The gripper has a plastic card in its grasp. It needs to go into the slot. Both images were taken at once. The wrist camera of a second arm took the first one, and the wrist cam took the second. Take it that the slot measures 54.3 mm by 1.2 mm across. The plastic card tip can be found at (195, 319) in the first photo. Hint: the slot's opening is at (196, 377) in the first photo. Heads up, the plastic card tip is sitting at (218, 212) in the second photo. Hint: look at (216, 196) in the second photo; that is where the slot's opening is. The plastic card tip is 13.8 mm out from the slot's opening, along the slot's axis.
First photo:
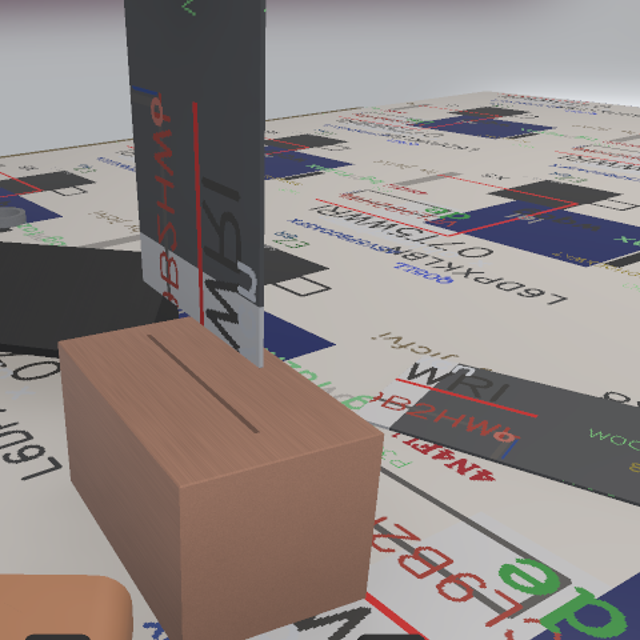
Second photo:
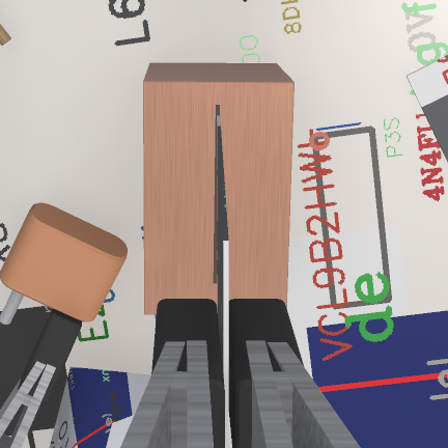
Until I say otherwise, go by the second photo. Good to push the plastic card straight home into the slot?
Yes. It's lined up and straight, so guide it straight in.
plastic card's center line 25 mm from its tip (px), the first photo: (191, 201)
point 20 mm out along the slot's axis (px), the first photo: (195, 290)
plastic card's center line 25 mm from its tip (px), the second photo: (219, 249)
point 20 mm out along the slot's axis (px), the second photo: (219, 220)
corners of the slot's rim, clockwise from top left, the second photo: (215, 108), (219, 108), (217, 280), (213, 280)
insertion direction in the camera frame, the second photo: [0.03, -0.18, 0.98]
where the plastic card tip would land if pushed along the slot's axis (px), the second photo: (216, 196)
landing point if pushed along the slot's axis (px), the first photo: (196, 377)
